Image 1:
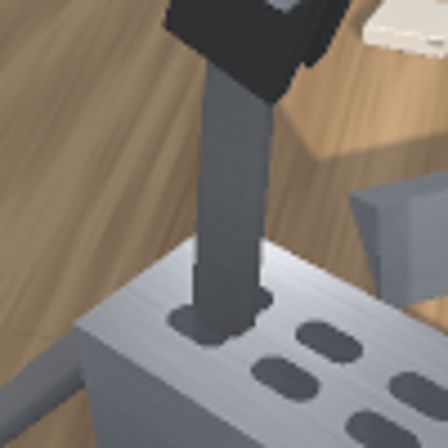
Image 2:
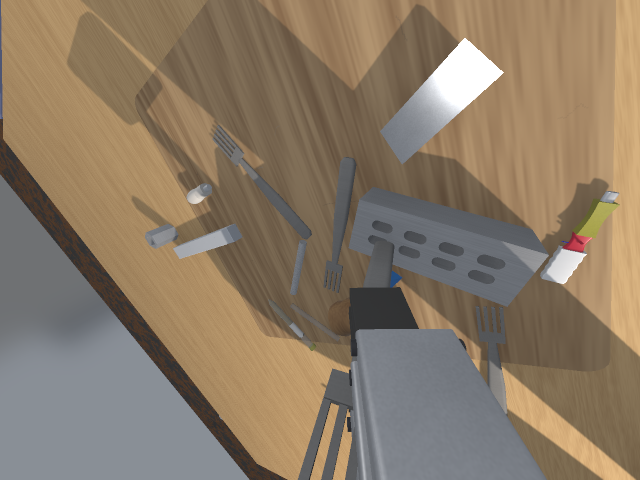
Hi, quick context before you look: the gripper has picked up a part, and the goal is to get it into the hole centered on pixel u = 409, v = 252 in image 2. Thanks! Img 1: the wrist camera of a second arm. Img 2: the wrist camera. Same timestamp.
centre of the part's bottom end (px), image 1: [222, 326]
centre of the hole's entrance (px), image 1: [286, 378]
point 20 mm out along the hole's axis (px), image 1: [278, 297]
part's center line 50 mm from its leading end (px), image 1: [236, 122]
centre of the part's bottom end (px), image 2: [384, 243]
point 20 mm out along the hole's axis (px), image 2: [404, 266]
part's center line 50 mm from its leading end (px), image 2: [377, 282]
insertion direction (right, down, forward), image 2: [0.45, -0.44, 0.78]
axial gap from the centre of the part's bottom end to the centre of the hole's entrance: 0.0019 m
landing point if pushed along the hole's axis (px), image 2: [385, 242]
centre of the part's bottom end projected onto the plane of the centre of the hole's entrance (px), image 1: [223, 333]

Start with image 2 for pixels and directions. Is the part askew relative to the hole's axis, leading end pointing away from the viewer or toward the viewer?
away

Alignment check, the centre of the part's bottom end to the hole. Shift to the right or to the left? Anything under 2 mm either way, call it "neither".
right

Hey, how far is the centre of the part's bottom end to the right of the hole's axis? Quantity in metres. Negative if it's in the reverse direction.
-0.0179

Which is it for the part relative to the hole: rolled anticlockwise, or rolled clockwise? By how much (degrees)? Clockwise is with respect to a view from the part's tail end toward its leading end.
anticlockwise, 9°

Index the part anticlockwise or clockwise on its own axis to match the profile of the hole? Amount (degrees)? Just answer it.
clockwise, 9°
